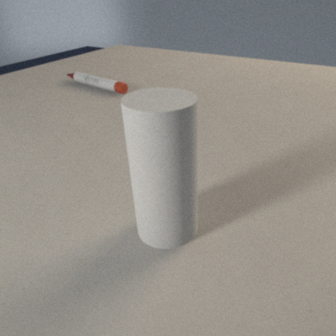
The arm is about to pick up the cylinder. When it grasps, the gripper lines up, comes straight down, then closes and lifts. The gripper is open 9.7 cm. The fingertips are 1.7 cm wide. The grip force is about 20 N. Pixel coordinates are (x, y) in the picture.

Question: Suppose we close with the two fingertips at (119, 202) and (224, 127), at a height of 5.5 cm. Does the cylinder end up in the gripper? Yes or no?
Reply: Yes
